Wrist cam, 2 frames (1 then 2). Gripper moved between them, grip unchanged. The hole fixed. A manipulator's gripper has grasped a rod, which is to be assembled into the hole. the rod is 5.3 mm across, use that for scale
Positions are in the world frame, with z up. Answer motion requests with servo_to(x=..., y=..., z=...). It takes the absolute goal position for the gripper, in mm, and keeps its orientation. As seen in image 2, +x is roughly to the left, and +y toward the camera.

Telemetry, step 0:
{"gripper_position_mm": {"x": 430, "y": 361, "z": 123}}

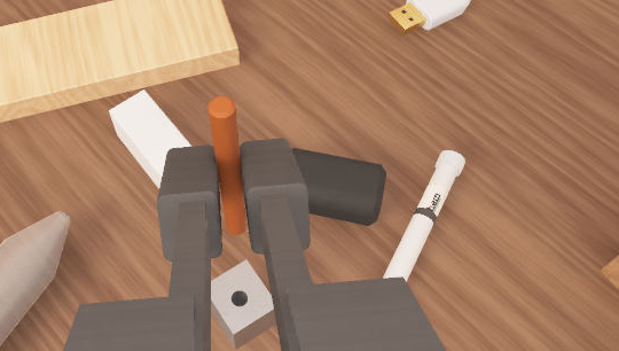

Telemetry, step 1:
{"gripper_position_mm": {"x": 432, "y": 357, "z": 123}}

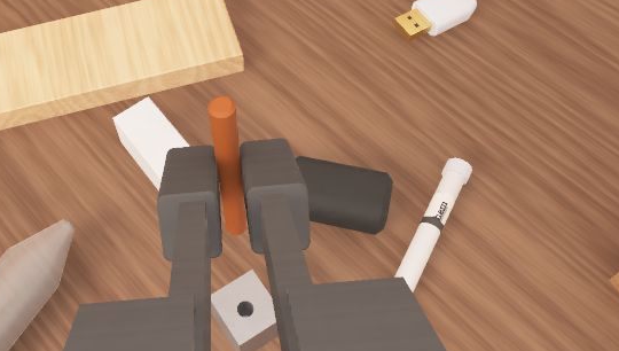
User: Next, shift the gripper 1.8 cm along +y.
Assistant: servo_to(x=432, y=375, z=123)
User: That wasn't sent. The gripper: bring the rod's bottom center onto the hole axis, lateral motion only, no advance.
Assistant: servo_to(x=431, y=357, z=123)
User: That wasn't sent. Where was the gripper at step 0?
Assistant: {"x": 430, "y": 361, "z": 123}
